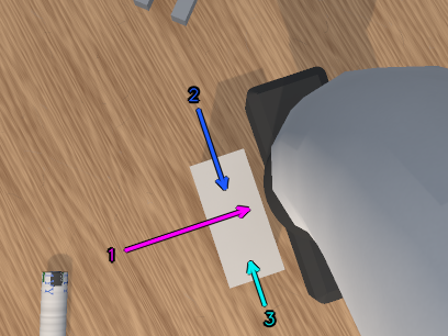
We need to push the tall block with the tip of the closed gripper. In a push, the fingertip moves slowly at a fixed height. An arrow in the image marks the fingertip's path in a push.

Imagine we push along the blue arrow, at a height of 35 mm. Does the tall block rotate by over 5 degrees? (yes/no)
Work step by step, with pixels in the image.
The push goes from (198, 109) to (224, 188).
In the image, it goes mostly down.
The center of mass is at (235, 220).
The push's line passes through the center of mass.
Pushing down, through the center of mass, slides it with almost no turn.
Answer: no
